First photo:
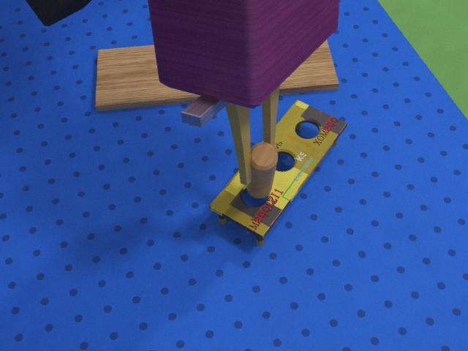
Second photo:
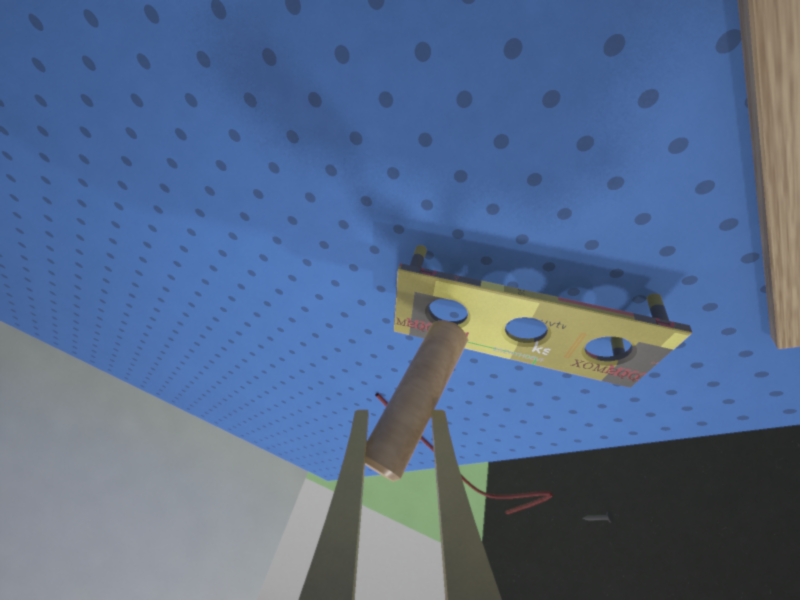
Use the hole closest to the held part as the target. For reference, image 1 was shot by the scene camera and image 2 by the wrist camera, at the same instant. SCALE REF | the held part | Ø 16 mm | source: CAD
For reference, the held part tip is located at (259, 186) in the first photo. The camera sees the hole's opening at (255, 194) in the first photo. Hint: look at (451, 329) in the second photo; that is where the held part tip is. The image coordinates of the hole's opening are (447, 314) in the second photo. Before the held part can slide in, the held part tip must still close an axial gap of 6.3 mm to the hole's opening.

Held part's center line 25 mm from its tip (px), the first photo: (260, 174)
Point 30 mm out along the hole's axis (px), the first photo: (255, 166)
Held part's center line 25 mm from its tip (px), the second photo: (424, 381)
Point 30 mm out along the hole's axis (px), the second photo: (434, 375)
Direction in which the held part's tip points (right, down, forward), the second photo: [0.48, -0.76, 0.45]
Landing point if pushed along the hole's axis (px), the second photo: (453, 318)
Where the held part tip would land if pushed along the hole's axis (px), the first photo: (258, 192)

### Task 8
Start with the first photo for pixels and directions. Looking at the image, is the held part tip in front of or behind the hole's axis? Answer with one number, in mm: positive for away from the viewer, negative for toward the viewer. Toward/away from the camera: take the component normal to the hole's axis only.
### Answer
1.8

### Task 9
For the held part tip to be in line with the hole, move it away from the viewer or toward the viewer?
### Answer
Toward

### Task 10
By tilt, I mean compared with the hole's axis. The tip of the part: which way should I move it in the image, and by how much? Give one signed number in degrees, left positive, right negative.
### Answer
-2°

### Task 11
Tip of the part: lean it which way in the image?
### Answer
Right

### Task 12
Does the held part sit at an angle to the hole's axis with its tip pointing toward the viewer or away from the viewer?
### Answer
Away

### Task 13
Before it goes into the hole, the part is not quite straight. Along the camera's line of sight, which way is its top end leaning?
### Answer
Toward the camera
